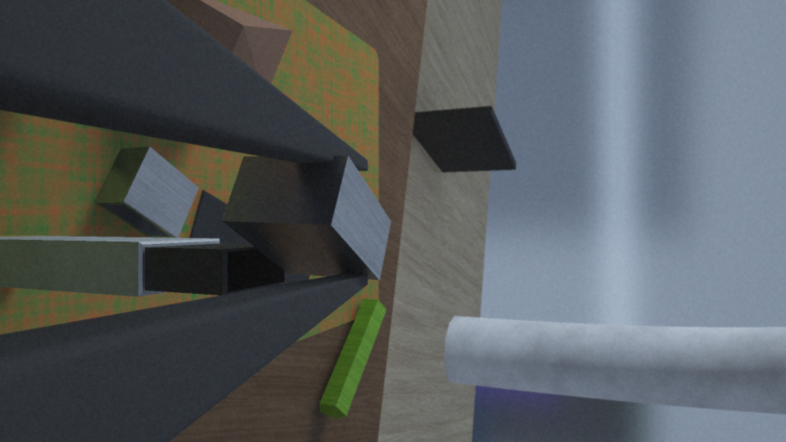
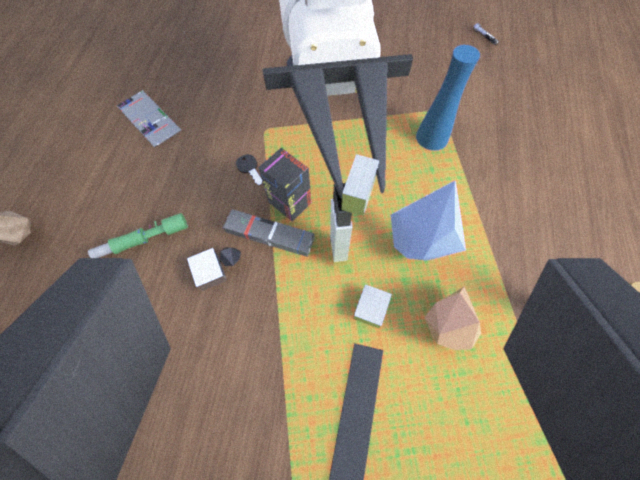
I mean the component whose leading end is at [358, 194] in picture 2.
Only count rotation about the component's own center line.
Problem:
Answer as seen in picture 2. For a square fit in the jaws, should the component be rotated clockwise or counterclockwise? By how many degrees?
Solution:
26 deg counterclockwise
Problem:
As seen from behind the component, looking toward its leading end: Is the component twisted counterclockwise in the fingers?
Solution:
no
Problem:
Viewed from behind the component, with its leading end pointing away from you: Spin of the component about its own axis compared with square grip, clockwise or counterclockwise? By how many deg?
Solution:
26 deg clockwise
